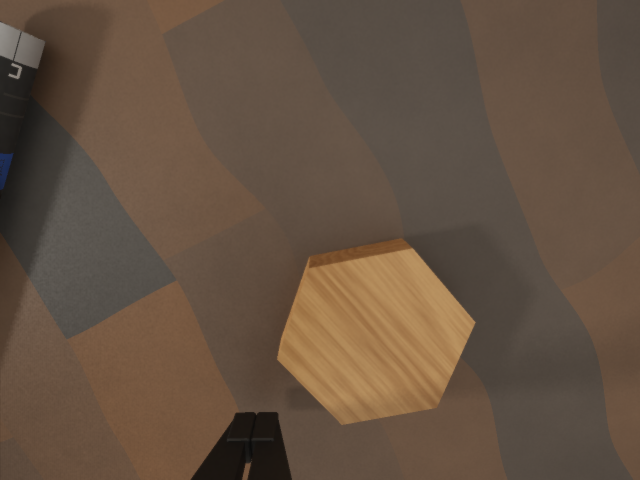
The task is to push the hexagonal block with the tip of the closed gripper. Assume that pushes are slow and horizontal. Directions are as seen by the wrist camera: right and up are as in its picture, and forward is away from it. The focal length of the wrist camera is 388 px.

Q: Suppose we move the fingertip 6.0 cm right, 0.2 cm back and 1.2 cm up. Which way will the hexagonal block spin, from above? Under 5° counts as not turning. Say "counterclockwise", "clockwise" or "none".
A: counterclockwise

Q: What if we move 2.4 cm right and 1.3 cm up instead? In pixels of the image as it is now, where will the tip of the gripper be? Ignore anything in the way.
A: (324, 387)
